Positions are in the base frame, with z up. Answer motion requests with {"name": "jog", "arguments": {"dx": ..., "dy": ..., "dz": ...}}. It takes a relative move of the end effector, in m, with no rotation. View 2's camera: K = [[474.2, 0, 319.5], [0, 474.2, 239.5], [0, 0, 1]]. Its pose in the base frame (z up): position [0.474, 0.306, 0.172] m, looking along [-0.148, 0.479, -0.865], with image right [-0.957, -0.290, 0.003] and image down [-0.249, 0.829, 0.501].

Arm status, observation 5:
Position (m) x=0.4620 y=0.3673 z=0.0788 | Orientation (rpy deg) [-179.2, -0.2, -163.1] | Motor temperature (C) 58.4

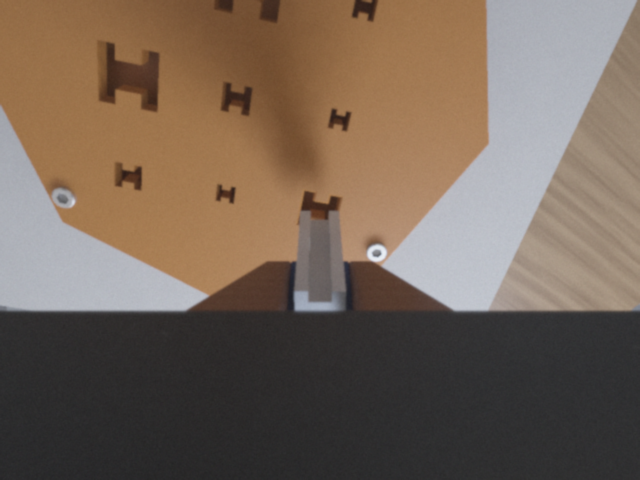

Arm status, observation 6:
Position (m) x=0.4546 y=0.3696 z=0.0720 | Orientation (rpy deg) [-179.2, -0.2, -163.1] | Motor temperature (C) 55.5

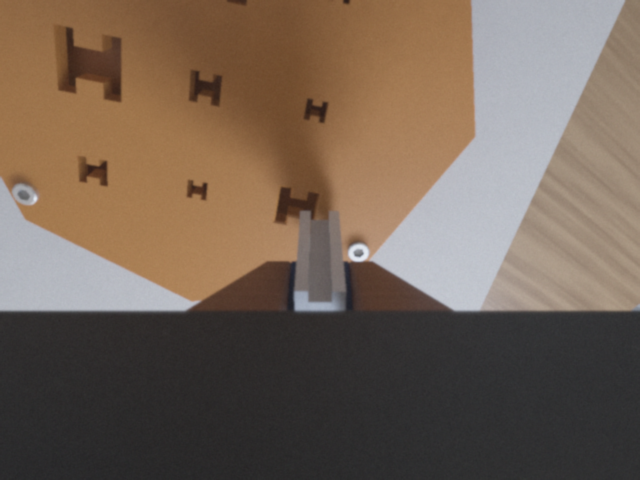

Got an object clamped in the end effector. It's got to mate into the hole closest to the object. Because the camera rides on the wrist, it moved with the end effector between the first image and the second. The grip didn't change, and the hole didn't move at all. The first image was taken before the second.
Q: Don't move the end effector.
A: {"name": "jog", "arguments": {"dx": 0.0000, "dy": 0.0000, "dz": 0.0000}}
